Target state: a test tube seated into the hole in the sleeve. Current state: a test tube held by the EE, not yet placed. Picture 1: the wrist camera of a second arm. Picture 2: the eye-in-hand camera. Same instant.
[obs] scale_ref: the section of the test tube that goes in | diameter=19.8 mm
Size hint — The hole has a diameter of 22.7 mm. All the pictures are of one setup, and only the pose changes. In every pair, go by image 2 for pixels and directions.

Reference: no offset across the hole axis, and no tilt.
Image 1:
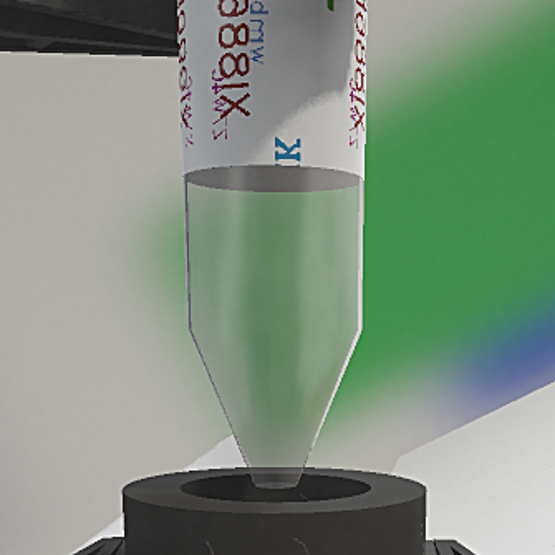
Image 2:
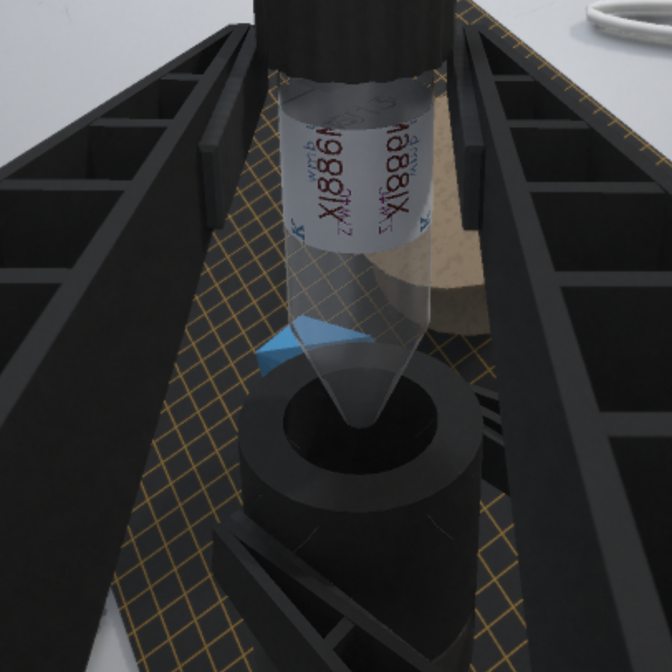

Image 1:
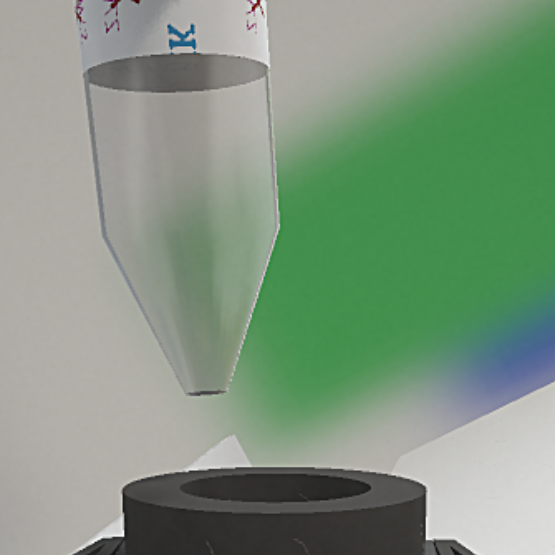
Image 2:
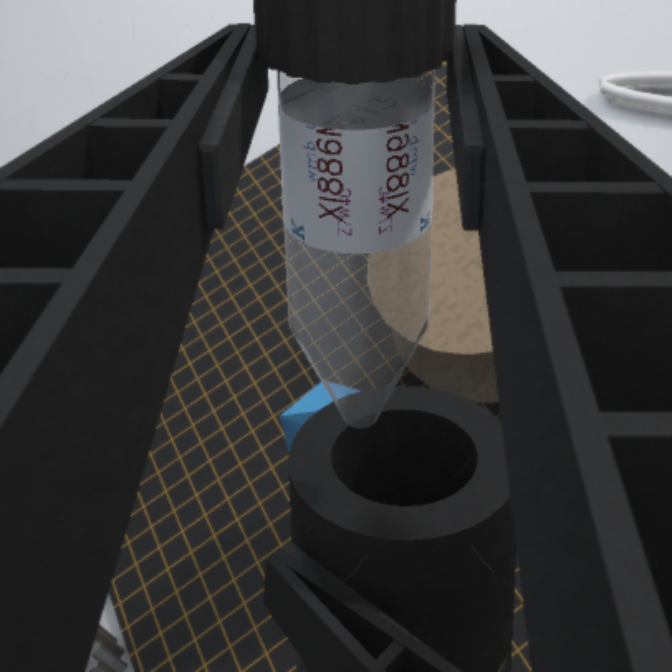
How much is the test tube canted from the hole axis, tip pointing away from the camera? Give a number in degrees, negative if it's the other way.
4

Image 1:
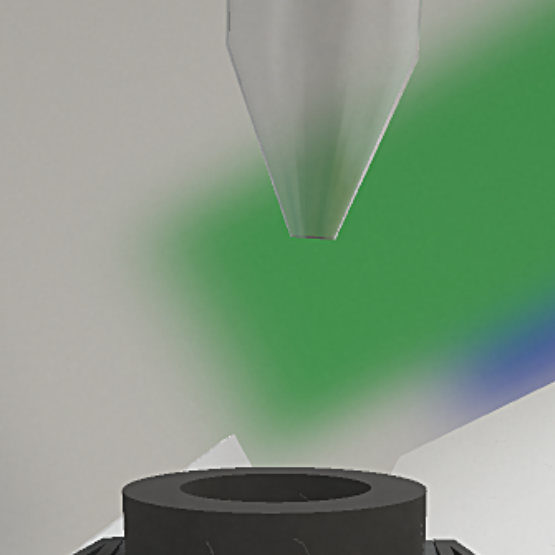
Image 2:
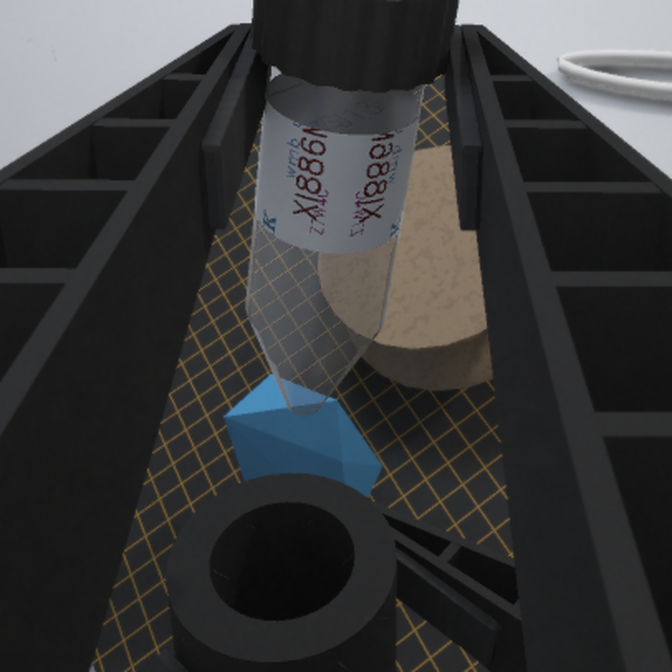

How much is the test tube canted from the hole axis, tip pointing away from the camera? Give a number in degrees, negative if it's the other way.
3

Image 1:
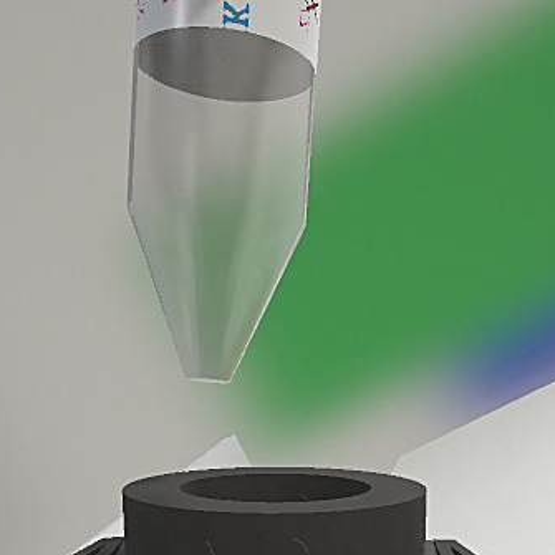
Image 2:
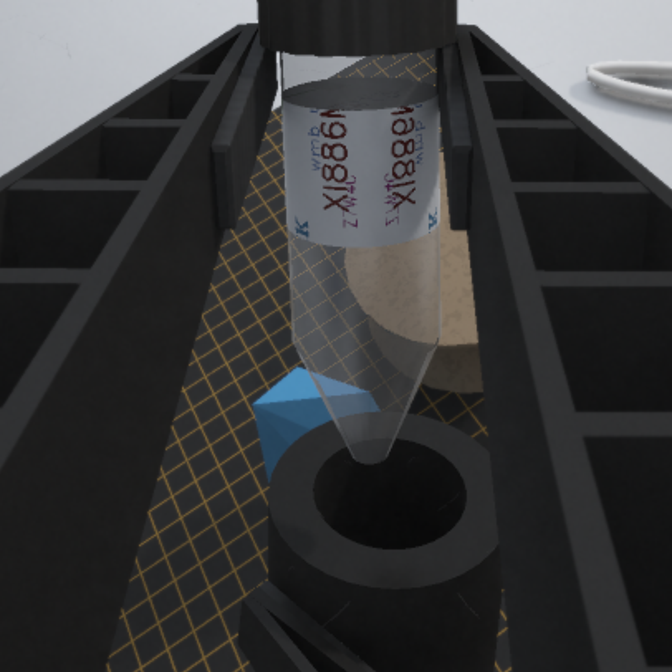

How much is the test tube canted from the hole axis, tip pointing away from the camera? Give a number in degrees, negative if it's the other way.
-8

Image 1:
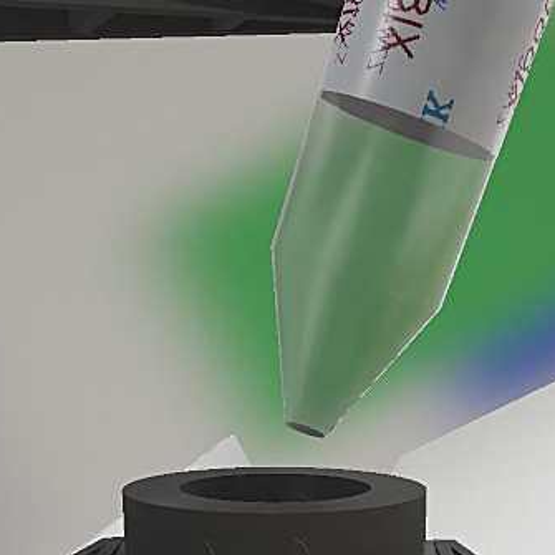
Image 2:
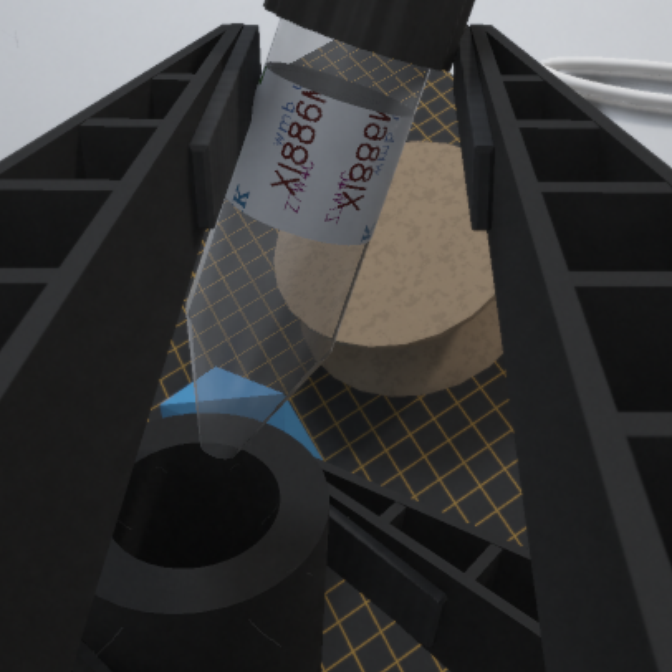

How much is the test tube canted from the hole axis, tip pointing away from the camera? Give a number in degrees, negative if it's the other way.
-9
